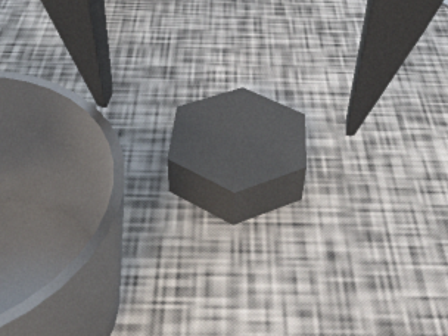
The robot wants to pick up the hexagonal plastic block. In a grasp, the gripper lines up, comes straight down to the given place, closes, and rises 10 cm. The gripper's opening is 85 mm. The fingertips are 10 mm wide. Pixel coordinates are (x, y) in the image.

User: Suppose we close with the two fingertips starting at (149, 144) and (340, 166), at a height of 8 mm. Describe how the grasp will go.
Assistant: It's held firmly, and lifts cleanly.
